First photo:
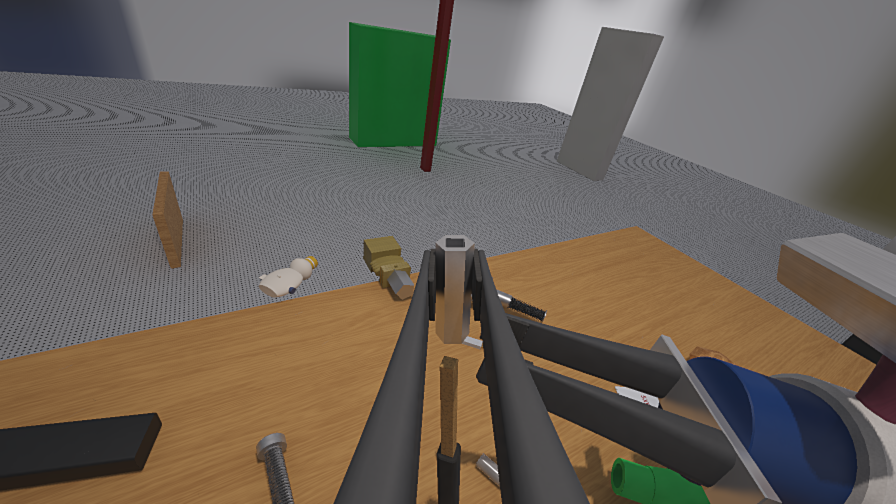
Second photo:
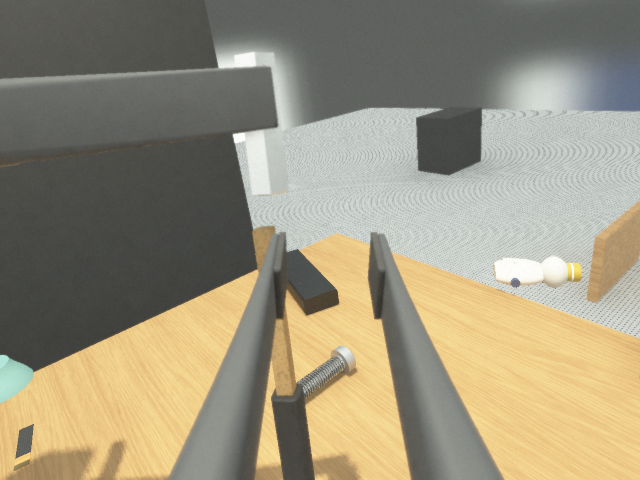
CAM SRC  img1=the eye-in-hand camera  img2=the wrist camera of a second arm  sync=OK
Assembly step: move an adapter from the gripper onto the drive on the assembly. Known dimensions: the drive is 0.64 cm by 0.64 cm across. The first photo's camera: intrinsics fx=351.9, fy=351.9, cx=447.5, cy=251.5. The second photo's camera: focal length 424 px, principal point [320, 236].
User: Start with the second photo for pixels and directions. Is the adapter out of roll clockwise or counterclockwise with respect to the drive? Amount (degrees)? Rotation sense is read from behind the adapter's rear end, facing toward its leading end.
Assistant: counterclockwise, 18.2°

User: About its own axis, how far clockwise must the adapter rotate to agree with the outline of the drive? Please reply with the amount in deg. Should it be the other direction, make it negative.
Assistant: 18.2
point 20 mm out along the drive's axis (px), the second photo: [255, 169]
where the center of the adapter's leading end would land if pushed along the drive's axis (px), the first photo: [452, 355]

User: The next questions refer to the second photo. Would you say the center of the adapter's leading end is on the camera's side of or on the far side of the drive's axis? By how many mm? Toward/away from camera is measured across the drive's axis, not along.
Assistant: camera's side, 1.4 mm
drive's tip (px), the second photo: [263, 228]
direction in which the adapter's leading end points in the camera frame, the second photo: [0.08, 0.96, 0.26]
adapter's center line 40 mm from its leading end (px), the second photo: [255, 63]
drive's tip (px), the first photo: [449, 362]
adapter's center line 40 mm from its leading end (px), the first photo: [454, 248]
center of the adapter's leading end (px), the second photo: [270, 192]

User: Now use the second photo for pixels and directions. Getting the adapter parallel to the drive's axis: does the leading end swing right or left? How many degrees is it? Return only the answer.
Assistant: right, 1.0°

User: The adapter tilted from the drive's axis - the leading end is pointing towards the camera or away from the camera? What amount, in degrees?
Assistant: away, 0.9°
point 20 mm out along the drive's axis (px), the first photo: [449, 325]
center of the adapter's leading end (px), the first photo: [452, 334]
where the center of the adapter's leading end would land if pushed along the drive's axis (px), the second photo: [275, 227]

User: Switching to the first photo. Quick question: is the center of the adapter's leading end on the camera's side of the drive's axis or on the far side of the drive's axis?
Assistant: far side
